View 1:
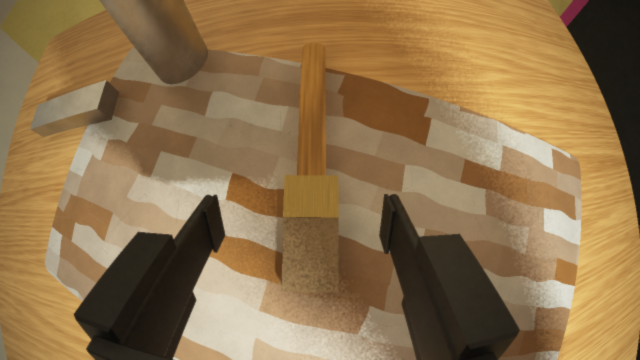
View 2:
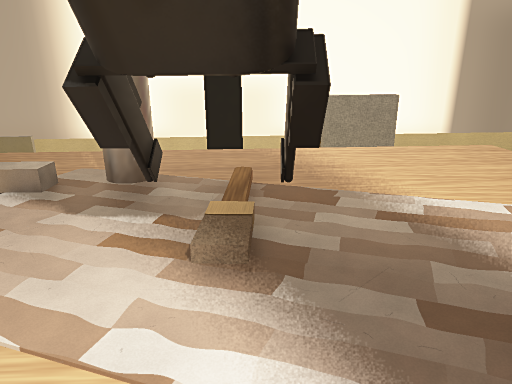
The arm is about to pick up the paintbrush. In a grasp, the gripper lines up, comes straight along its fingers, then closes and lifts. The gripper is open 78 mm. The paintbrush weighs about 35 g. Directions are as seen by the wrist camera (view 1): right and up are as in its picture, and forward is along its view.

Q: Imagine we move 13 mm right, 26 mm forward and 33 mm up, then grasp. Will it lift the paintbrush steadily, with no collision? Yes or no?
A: No
